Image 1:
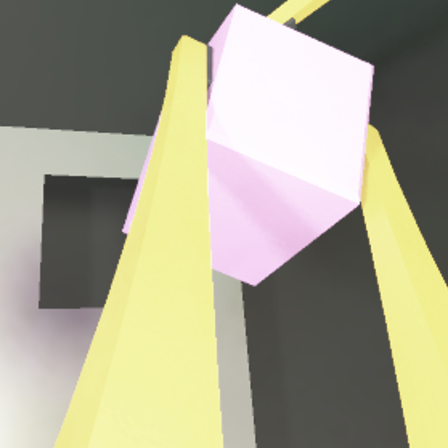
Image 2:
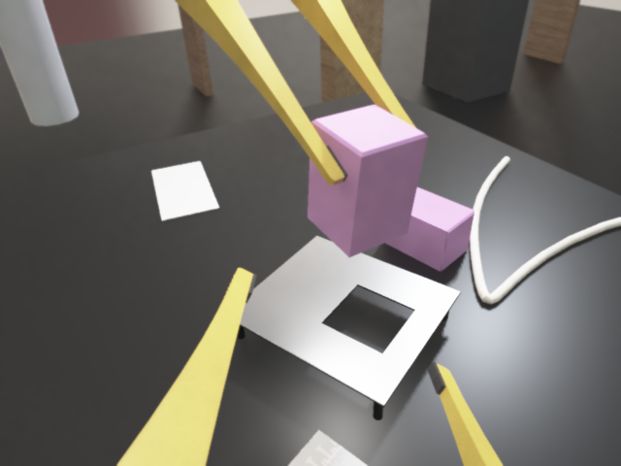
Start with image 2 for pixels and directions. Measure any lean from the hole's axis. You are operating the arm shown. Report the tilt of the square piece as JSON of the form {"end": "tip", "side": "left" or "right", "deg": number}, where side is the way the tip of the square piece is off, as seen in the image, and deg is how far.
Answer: {"end": "tip", "side": "left", "deg": 4.7}
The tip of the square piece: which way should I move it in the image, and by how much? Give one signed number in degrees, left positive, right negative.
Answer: -4.7°
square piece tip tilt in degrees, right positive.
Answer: -4.7
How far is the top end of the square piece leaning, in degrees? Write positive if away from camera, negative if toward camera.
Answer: -2.9°
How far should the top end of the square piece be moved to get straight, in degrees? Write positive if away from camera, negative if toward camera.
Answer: +2.9°
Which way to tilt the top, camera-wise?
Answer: Away from the camera.
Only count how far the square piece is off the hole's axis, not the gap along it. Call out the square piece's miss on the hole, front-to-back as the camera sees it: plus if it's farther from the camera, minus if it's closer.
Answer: -4.0 mm
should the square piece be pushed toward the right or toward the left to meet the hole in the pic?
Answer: toward the right
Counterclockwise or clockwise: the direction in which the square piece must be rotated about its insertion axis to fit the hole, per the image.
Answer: counterclockwise
